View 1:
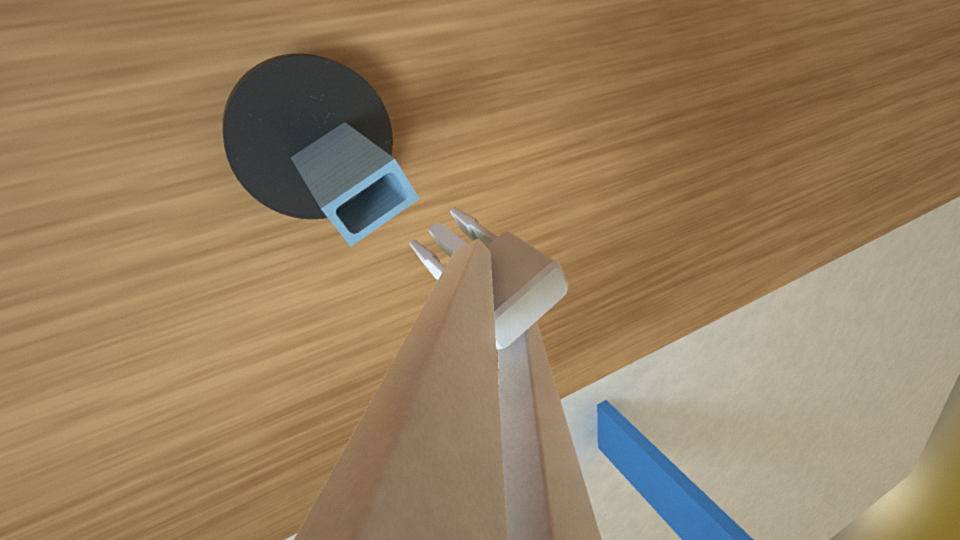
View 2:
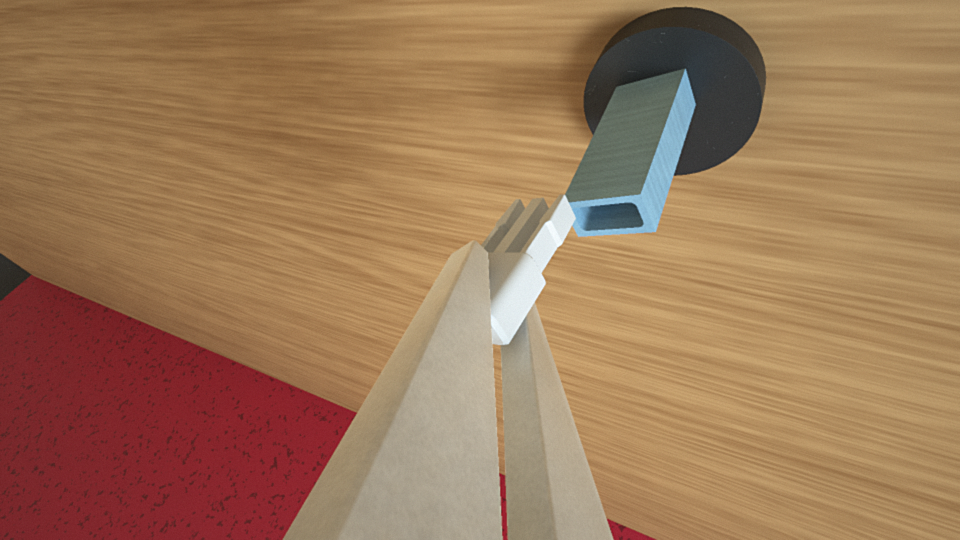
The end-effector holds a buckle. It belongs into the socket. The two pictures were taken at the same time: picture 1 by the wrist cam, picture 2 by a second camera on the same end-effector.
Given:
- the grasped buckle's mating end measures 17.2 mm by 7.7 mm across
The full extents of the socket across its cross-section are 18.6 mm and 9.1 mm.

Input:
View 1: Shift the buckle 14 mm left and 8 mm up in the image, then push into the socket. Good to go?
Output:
Not yet. Swing the buckle's rear end 6° left and 3° up in the image, pivoting on its tip. Then make that move, and guide it straight in.

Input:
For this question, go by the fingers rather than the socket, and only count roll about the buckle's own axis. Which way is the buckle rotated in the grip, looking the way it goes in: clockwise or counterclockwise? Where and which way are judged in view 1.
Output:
clockwise
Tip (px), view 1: (438, 234)
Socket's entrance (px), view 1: (372, 203)
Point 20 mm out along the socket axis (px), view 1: (395, 229)
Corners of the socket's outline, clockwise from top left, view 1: (332, 210), (392, 169), (409, 197), (352, 236)
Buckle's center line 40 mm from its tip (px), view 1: (529, 307)
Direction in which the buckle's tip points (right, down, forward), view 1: [-0.53, -0.41, 0.74]
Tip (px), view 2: (544, 208)
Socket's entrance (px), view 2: (606, 217)
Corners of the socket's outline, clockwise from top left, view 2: (570, 208), (634, 201), (645, 226), (582, 231)
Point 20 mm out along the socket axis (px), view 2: (584, 272)
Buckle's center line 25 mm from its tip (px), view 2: (497, 276)
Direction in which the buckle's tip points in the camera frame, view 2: [0.50, -0.68, 0.53]
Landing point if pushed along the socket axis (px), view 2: (557, 183)
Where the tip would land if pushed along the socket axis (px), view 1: (425, 222)

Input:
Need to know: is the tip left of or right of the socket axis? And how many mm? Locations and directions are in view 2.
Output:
Left, 16 mm

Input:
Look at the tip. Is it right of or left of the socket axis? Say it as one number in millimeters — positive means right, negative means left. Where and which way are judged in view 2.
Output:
-16

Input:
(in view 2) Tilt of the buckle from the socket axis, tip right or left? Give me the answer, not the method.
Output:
Right
